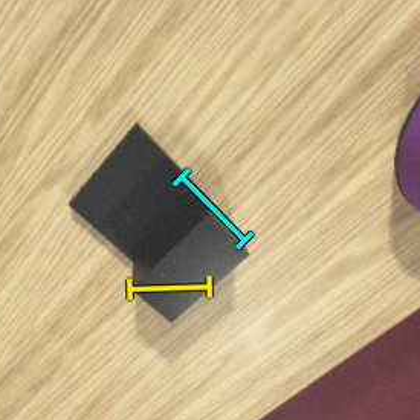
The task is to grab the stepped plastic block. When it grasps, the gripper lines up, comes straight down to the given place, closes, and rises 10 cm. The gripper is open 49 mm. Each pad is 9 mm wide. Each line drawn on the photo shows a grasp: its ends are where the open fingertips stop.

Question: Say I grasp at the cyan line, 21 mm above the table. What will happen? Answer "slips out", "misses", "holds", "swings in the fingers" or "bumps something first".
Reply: holds
